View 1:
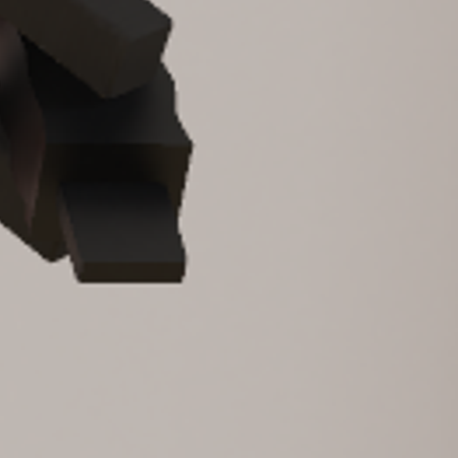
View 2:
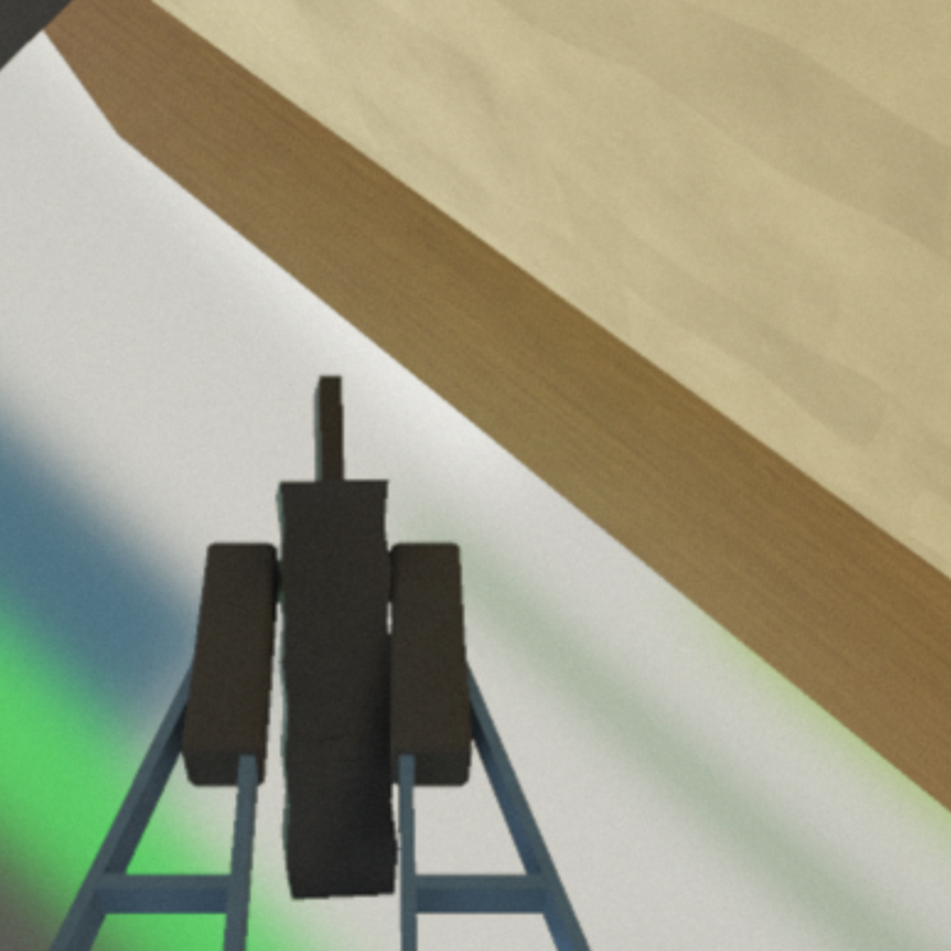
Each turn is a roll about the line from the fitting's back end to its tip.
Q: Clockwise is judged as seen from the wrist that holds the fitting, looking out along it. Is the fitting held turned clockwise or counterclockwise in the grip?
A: clockwise
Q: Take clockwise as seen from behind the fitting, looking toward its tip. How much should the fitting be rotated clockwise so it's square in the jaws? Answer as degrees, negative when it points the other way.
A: -7
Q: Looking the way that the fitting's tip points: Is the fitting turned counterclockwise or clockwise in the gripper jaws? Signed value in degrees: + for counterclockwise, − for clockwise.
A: -7
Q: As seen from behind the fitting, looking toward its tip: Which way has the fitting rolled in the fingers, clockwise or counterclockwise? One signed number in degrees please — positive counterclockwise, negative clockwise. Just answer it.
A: -7
